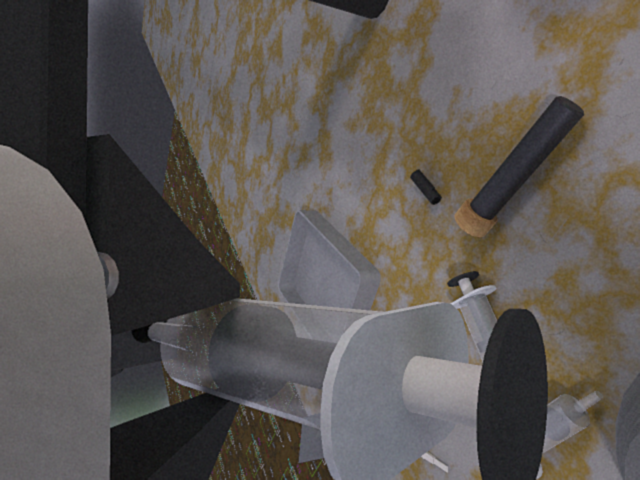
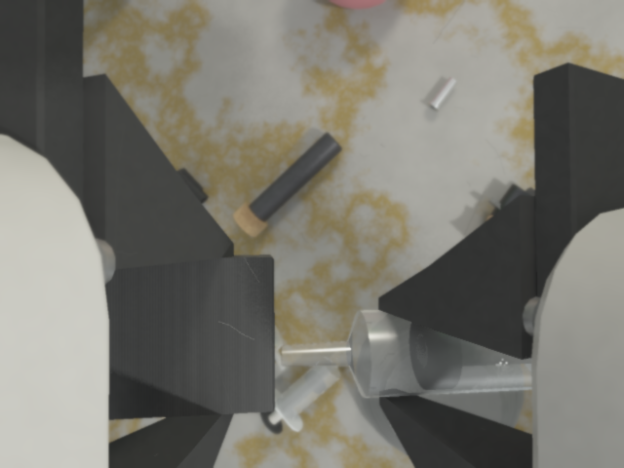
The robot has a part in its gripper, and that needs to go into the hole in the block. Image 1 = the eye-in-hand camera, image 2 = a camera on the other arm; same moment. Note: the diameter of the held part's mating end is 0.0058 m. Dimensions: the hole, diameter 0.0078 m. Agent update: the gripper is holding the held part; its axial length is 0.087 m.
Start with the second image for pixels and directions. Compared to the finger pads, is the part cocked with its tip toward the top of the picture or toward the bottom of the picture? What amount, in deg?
0°
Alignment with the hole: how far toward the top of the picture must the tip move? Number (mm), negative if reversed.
+0.6
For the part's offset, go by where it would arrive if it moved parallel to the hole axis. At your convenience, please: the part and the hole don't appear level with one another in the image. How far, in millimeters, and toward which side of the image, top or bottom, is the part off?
Toward the bottom, 0.6 mm
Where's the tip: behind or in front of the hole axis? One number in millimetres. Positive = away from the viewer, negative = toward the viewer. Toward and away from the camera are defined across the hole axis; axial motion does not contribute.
+2.1
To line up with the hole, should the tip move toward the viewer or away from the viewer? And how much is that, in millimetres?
toward, 2.1 mm
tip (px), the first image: (156, 331)
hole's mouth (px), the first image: (146, 327)
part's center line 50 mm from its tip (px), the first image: (303, 361)
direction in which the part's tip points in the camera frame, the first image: [-0.77, 0.03, 0.64]
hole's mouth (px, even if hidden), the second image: (273, 353)
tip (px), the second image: (281, 355)
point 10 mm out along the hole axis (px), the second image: (317, 351)
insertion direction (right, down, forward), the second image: [-0.99, 0.01, -0.11]
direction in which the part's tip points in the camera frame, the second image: [-0.99, 0.01, -0.11]
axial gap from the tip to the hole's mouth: 1.8 mm
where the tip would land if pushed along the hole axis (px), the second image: (273, 356)
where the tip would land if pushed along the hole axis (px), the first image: (153, 330)
